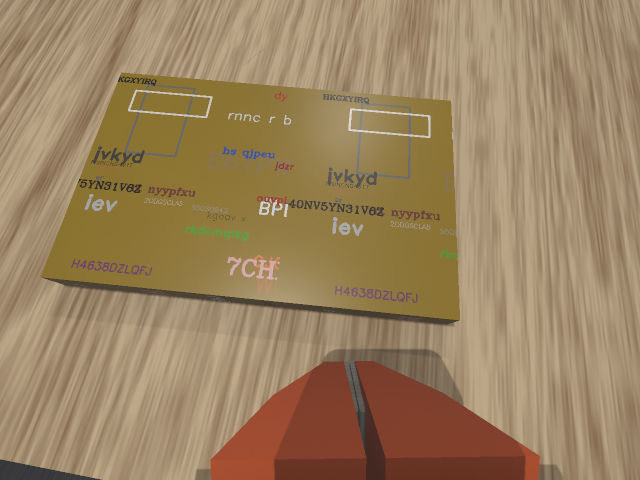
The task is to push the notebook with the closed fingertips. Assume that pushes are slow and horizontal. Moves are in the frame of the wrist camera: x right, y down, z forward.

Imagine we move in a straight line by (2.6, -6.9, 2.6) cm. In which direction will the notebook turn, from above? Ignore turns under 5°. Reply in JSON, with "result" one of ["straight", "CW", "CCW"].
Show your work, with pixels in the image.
The push goes from (348, 386) to (409, 181).
In the image, it goes mostly up.
The center of mass is at (269, 187).
The push's line passes right of the center of mass.
Pushing up, right of the center of mass, turns it counterclockwise.
Answer: {"result": "CCW"}
